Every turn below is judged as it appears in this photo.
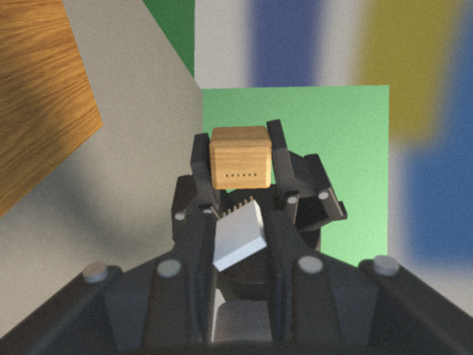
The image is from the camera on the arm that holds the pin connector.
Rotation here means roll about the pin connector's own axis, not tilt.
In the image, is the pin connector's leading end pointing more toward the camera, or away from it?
Away
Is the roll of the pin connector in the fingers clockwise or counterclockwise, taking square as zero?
Counterclockwise
